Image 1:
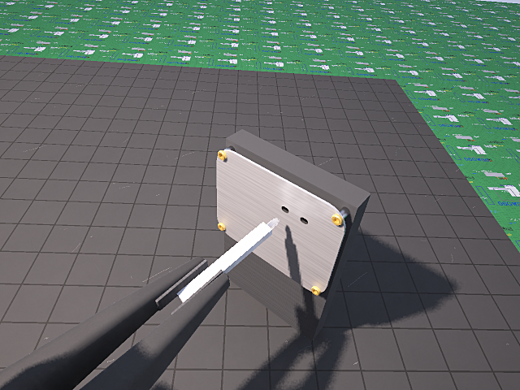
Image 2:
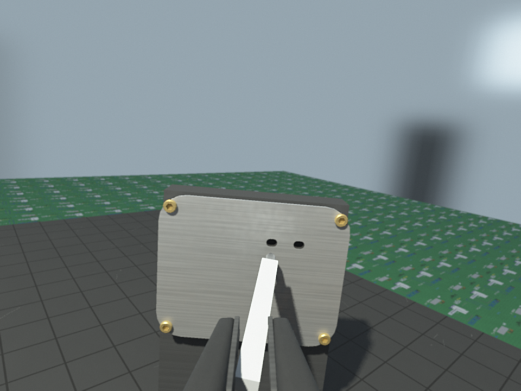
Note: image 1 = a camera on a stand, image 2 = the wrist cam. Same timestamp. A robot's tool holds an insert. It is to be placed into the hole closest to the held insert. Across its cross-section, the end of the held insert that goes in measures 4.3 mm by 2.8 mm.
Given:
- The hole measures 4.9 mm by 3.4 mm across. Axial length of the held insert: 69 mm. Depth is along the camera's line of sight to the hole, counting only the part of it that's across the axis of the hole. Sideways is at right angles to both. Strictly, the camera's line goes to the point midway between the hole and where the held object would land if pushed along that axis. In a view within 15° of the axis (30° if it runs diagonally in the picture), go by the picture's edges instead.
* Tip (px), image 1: (277, 219)
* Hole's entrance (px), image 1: (285, 209)
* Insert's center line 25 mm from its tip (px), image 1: (246, 245)
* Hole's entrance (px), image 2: (271, 242)
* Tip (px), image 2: (271, 254)
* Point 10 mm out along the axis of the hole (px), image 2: (272, 250)
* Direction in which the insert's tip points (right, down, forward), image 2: [0.14, -0.38, 0.91]
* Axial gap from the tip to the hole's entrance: 6.3 mm
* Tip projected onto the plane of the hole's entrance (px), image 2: (270, 249)
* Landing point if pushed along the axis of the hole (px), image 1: (284, 213)
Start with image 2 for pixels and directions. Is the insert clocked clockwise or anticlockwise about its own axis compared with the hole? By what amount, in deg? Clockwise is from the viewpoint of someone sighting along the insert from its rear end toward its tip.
Can't tell exactly from this view: somewhere between 20.0° clockwise and 9.0° anticlockwise. I'd look again from closer, or from another side.
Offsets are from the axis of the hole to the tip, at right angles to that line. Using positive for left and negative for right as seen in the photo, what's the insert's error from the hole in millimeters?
+0.8 mm
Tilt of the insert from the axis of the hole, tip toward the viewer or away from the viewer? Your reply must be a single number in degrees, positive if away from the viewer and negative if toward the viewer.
-9.9
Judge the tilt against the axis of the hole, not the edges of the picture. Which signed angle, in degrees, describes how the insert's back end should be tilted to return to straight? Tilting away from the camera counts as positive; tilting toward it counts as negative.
-9.9°
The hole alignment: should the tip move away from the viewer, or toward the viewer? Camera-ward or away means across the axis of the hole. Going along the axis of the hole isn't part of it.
Toward
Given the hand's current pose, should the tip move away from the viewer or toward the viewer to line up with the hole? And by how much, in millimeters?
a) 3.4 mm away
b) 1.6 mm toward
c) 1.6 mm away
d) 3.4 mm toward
d
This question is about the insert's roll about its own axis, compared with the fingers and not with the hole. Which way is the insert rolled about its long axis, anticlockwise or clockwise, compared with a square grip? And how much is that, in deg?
Can't tell exactly from this view: probably between 15.0° clockwise and 13.0° anticlockwise. A closer look or another angle would help.
